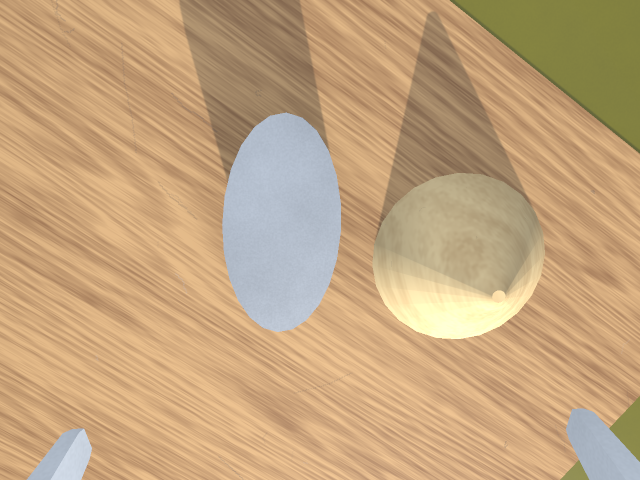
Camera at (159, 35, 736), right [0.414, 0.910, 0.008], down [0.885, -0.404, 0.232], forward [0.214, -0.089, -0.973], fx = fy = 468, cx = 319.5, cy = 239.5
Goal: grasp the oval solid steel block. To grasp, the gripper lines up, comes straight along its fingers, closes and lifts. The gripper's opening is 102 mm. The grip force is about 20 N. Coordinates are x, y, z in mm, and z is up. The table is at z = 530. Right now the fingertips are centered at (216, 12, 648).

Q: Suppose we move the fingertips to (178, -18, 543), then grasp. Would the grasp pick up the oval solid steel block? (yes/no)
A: yes
